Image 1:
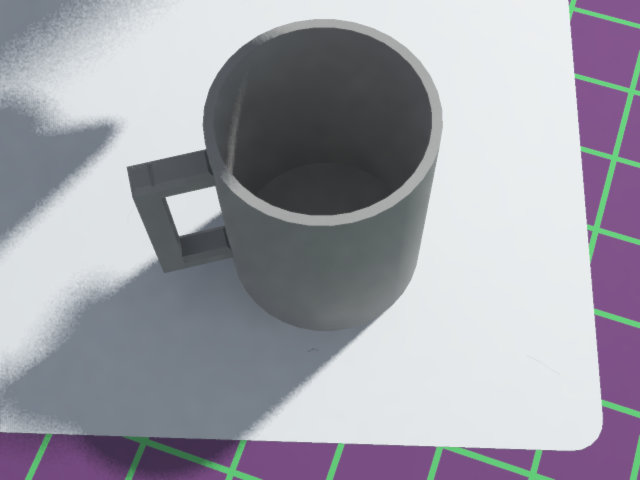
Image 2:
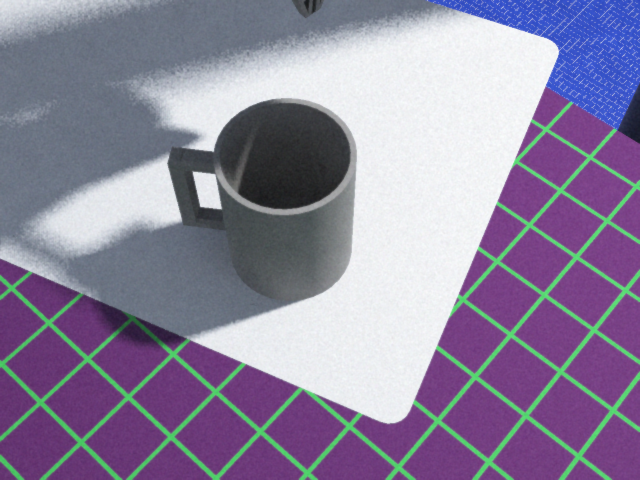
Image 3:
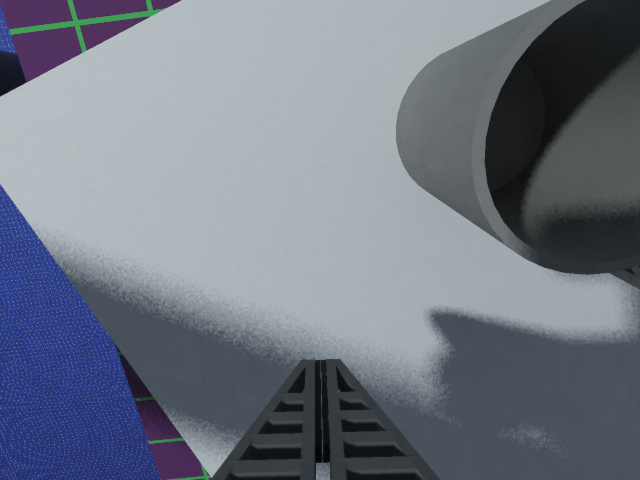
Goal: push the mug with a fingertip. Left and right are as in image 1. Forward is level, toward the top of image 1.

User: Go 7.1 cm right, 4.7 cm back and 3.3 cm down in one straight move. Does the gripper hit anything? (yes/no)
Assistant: no
